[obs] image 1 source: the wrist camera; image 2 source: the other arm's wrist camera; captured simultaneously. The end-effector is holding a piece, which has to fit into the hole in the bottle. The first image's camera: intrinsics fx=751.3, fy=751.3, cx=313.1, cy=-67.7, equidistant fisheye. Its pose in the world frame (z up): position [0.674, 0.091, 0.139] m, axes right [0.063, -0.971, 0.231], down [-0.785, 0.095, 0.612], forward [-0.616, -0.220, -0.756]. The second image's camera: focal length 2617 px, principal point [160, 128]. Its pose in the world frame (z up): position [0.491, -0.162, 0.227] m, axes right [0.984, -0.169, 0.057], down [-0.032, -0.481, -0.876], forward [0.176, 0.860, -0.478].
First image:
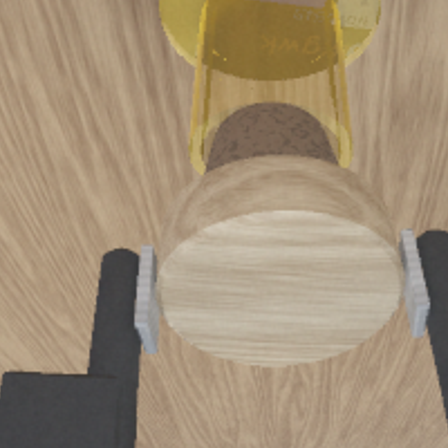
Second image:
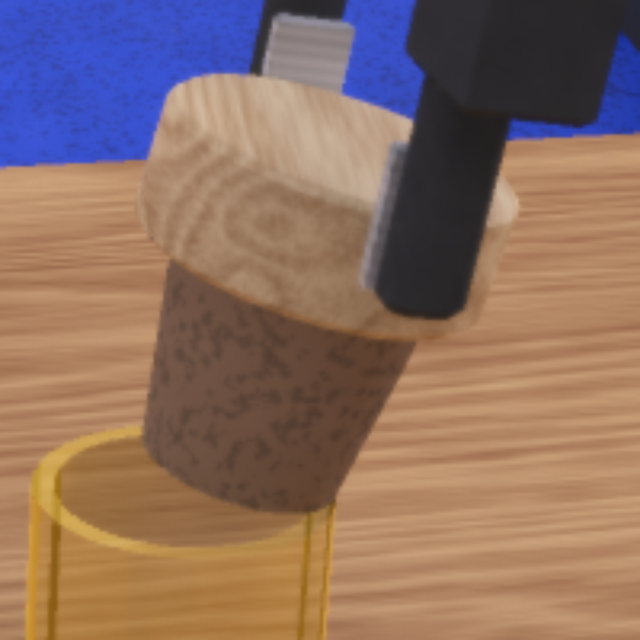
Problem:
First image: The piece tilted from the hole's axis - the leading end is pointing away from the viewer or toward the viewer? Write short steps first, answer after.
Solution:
If it were straight, the piece would be seen about 53° from end-on
It's seen about 40° from end-on
Its rear end leans 53 - 40 = 13° toward the viewer, so its leading end points away from the viewer
Final answer: away
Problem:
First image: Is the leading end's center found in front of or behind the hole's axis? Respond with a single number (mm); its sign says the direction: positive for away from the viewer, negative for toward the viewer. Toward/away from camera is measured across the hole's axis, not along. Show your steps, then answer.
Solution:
The first image: leading end at [270, 147], hole at [271, 154]
The second image: leading end at [238, 462], hole at [183, 488]
Let g be the gap along the axis, d the offset away from the first image's camera, and s the offset to the right in the first image
s ≈ -0.2 mm
In the first image it looks -1.4 mm out along the axis: 0.8 g + 0.59 d = -1.4
In the second image it looks 6.0 mm across the axis (right is positive): -0.97 d + 0.24 s = 6.0
Solving: g = 2.8 mm, d = -6.2 mm
Final answer: -6.2
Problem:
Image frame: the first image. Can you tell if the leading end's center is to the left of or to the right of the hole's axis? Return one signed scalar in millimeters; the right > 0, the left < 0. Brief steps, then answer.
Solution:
Leading end at [270, 147], hole at [271, 154]
Gap along the axis ≈ 2.8 mm
Pushed straight in, it lands at [269, 136]
Its miss has a component of 0.8 px to the left
Scale that way ≈ 4.9 px/mm
Offset = 0.8 / 4.9 = 0.2 mm
Final answer: -0.2
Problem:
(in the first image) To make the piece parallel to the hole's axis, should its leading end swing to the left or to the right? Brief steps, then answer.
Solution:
Leading end at [270, 147]
30 mm back along its center line: [278, 259]
If it were straight, that would be at [271, 281]
The difference has a component of 6.8 px to the right
At about 5.87 px/mm, that's 6.8 / 5.87 = 1.2 mm
Its rear end leans asin(1.2 / 30) = 2° that way, so its leading end points to the left
Final answer: right
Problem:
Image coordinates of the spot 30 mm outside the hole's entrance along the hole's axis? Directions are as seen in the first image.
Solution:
[272, 283]
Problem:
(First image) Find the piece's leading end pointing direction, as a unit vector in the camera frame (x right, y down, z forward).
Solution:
[-0.09, -0.39, 0.91]
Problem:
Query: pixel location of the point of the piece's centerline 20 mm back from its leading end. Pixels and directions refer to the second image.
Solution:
[292, 303]
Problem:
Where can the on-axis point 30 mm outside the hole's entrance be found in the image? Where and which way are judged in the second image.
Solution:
[198, 237]
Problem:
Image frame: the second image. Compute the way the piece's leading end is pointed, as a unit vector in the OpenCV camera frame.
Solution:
[-0.28, 0.92, 0.28]
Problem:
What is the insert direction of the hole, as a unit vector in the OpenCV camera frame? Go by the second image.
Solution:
[-0.05, 0.95, 0.30]
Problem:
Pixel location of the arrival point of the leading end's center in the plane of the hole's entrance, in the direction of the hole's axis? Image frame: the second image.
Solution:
[237, 485]
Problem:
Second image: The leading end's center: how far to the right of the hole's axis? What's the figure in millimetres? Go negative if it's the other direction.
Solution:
6.0
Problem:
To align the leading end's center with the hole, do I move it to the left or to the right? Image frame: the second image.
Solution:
left
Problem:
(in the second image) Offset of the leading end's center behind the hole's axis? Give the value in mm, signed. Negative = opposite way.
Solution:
1.7
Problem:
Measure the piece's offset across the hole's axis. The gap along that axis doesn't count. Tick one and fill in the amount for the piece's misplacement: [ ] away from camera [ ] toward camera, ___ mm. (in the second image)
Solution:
Away from camera, 1.7 mm
